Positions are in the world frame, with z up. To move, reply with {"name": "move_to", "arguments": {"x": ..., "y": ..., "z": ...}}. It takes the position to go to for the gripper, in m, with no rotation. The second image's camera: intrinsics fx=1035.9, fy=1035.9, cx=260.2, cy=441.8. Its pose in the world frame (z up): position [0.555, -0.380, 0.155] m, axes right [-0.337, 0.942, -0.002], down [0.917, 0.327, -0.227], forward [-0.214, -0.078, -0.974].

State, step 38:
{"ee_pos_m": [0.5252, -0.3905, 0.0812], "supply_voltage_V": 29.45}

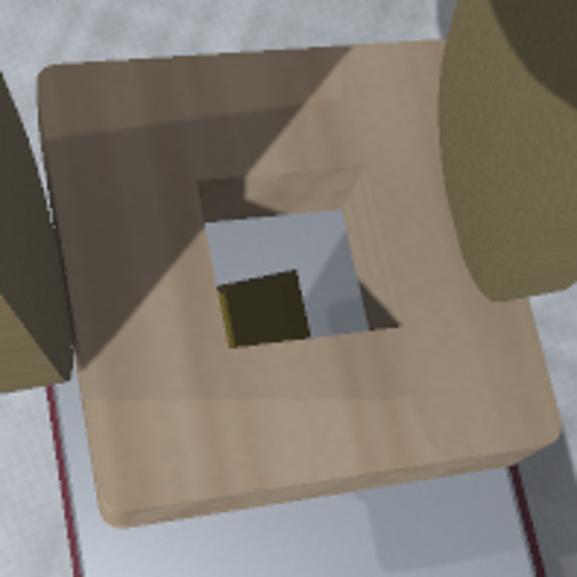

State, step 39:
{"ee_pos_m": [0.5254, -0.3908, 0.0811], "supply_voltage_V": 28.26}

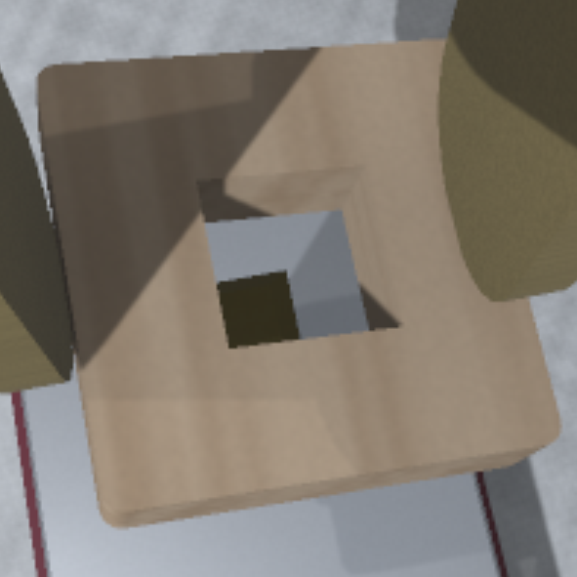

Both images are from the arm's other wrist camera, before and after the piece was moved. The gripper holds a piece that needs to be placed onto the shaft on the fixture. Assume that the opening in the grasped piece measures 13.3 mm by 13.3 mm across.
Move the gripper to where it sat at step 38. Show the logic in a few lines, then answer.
Now at [0.5254, -0.3908, 0.0811]
Move by [-0.0002, 0.0003, 0.0001]
x: 0.5254 - 0.0002 = 0.5252
y: -0.3908 + 0.0003 = -0.3905
z: 0.0811 + 0.0001 = 0.0812
So: {"name": "move_to", "arguments": {"x": 0.5252, "y": -0.3905, "z": 0.0812}}

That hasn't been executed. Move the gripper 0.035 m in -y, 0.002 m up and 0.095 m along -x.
{"name": "move_to", "arguments": {"x": 0.4304, "y": -0.4258, "z": 0.0831}}
